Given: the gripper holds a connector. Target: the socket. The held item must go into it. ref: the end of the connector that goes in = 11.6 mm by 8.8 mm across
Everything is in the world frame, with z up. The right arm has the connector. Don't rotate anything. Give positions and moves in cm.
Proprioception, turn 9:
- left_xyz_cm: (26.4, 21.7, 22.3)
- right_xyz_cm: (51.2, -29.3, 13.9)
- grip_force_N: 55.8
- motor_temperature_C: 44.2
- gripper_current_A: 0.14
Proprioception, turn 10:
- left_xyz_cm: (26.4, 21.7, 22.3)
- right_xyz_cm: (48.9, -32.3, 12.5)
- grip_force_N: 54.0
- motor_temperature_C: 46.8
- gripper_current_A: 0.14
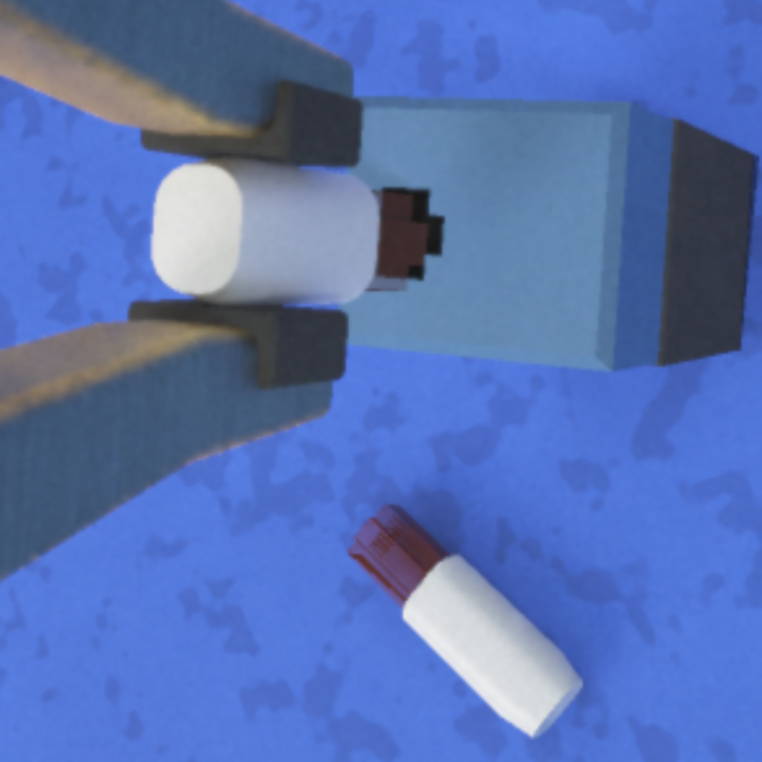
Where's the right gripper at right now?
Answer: (48.9, -32.3, 12.5)

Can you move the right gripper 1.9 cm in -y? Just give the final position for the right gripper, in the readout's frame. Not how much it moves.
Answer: (48.9, -34.2, 12.5)

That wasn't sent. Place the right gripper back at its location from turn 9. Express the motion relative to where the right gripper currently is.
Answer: (2.3, 3.0, 1.4)
